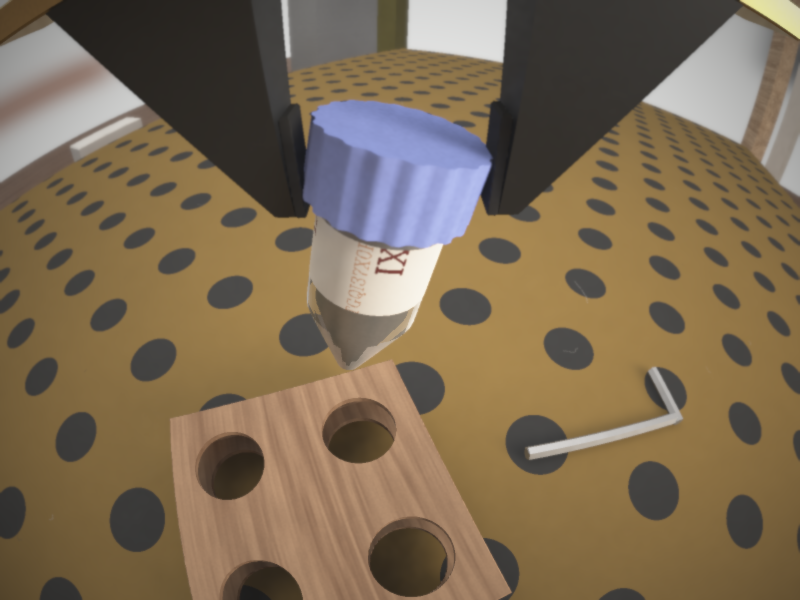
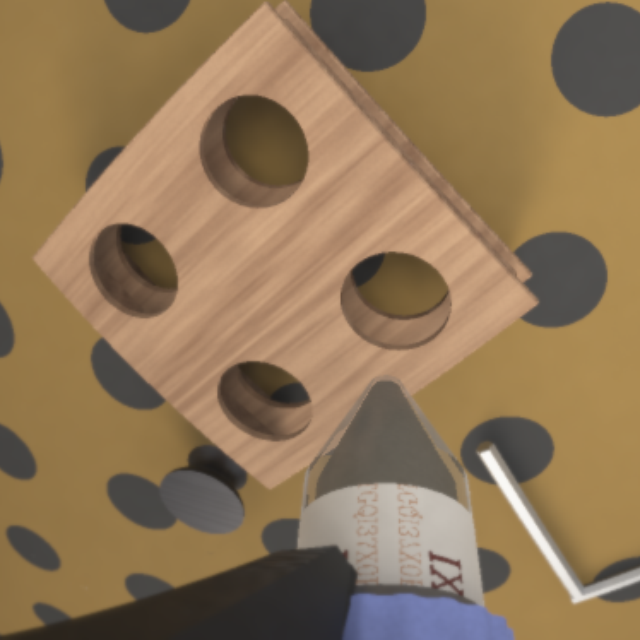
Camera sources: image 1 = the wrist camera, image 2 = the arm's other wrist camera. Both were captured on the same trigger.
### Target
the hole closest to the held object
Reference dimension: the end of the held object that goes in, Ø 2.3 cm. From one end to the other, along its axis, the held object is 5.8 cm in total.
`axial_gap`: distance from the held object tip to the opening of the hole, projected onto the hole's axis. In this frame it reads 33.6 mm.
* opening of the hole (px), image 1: (358, 429)
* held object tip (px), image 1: (348, 360)
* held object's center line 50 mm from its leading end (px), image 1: (393, 171)
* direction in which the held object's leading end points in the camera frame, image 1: [-0.23, 0.71, 0.66]
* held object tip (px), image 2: (386, 387)
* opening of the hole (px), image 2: (395, 302)
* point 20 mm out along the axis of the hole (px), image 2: (385, 351)
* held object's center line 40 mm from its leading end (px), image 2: (388, 607)
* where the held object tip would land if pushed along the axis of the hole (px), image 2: (402, 297)
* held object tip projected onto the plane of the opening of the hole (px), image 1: (356, 424)
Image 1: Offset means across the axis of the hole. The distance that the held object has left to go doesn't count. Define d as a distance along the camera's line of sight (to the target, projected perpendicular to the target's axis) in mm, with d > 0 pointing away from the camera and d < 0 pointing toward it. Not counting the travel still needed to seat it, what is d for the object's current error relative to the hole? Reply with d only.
1.9
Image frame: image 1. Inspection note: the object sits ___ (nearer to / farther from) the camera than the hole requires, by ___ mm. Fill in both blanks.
Farther from, 1.9 mm
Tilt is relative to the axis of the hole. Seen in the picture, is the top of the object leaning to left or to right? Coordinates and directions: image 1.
right
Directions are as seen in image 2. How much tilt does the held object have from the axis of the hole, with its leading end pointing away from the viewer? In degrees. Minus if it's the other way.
-10
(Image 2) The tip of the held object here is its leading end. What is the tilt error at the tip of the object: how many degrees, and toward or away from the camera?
10° toward the camera
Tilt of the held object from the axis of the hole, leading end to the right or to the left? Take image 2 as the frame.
left
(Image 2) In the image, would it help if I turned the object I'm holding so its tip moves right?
Yes
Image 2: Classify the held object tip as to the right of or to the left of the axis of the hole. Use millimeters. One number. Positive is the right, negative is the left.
1.2
